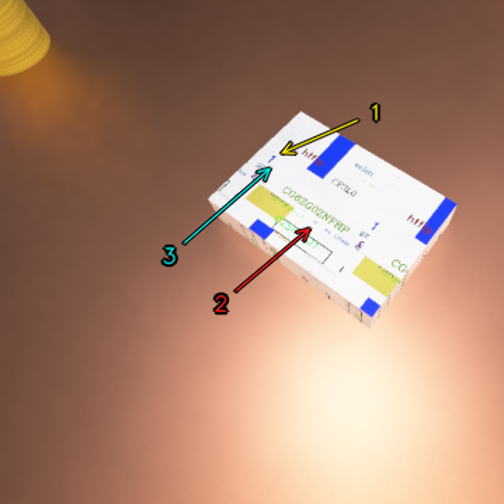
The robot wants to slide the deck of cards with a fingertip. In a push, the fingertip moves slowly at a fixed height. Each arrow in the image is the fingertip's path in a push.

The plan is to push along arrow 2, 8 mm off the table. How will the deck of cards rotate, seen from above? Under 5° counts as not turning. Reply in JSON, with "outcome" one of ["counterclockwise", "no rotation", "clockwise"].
{"outcome": "no rotation"}
